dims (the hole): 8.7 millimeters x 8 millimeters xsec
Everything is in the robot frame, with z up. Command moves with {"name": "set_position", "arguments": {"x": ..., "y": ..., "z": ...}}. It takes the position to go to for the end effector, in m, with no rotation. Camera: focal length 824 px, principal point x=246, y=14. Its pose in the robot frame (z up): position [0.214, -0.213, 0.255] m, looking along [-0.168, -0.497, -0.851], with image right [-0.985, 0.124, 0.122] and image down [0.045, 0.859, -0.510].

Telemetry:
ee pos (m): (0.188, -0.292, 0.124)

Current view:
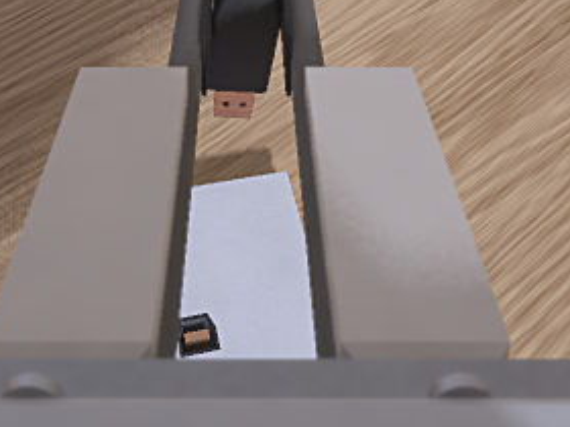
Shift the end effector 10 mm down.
{"name": "set_position", "arguments": {"x": 0.188, "y": -0.292, "z": 0.114}}
